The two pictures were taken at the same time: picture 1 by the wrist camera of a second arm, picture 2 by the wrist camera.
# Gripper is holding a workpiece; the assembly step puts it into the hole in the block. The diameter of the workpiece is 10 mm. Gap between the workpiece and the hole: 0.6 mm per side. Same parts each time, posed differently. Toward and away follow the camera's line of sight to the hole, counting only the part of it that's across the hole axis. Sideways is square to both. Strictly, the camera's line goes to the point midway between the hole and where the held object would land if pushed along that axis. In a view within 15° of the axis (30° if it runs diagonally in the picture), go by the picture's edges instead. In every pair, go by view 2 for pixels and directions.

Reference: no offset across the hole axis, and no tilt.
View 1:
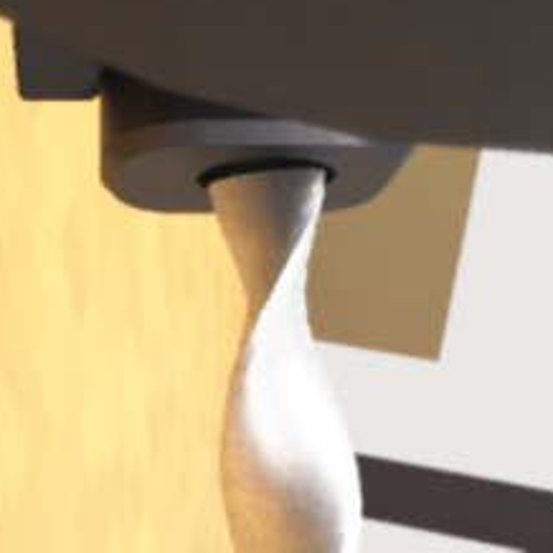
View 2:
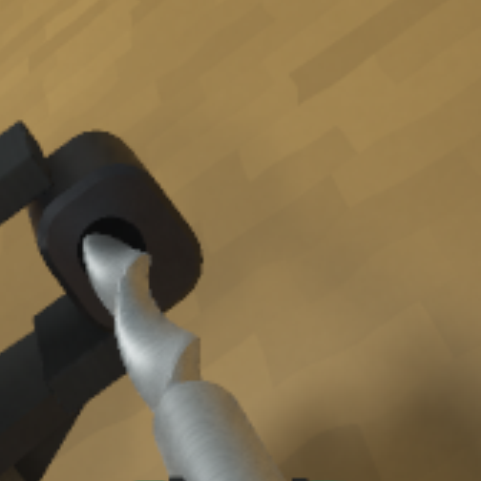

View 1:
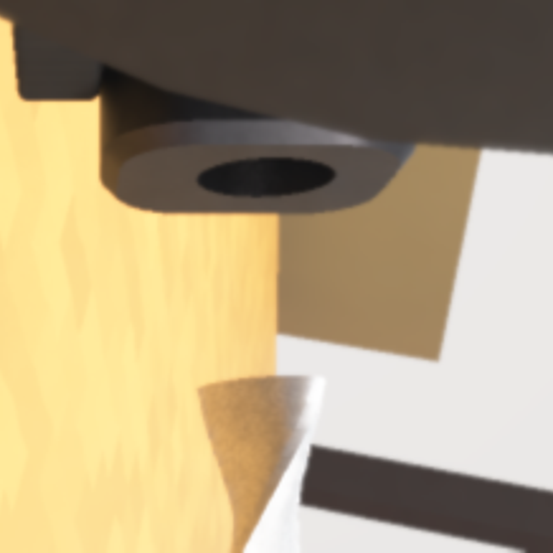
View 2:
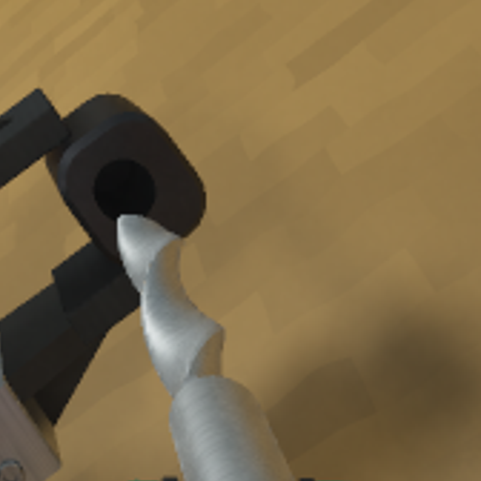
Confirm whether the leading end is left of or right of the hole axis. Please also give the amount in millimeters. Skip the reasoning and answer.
0.0 mm

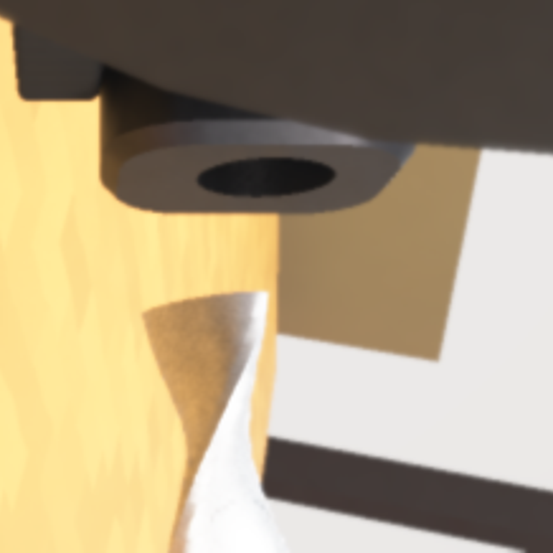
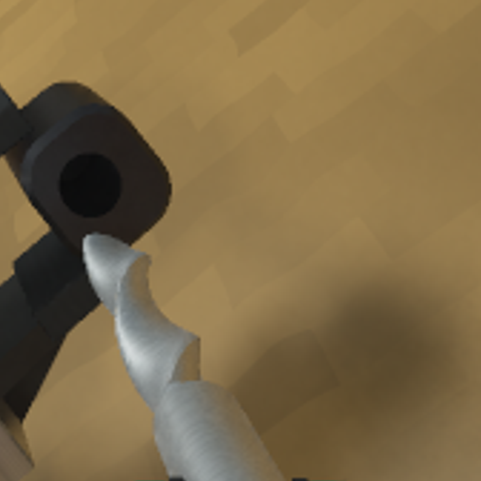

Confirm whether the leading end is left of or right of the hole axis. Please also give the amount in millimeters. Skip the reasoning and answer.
0.5 mm right
